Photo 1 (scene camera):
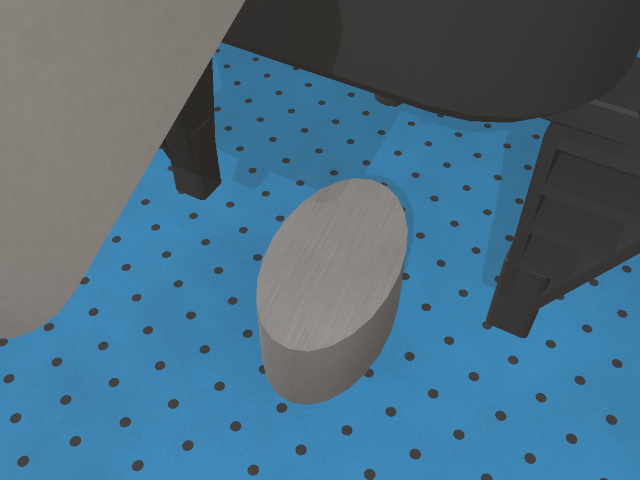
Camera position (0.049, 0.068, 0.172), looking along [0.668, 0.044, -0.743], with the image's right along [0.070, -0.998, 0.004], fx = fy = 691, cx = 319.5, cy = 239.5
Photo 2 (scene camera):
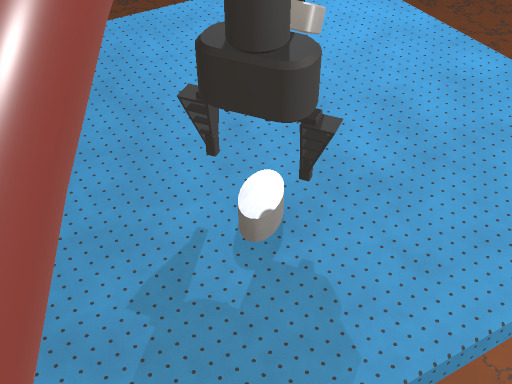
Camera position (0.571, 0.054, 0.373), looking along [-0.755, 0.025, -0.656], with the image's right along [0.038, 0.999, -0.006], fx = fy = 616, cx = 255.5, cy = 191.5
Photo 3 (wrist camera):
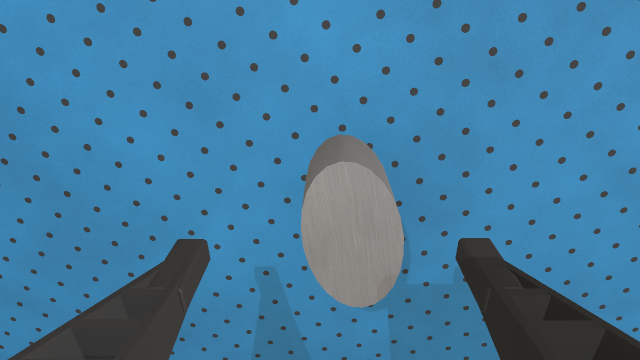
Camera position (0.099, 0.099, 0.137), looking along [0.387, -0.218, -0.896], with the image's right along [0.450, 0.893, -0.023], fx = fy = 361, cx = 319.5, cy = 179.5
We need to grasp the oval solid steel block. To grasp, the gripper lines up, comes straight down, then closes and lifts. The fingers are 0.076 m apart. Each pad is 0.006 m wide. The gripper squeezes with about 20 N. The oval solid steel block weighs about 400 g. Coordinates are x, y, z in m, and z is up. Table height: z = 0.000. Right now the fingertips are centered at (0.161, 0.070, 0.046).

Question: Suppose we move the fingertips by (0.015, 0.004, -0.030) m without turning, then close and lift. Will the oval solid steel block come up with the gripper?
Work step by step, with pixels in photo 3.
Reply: Open fingertips: (260, 228) and (453, 227)
Their height above the table: 0.017 m
Way in: clear.
The fingers overlap it by 0.010 m from their tips.
Width at the pads: 0.037 m
Once gripped, the pads press on it head-on.
Weight: about 400 g
Center of mass: (350, 222), 0.000 m horizontally from the middle of where it's gripped
The pads can hold that.
Answer: Yes.
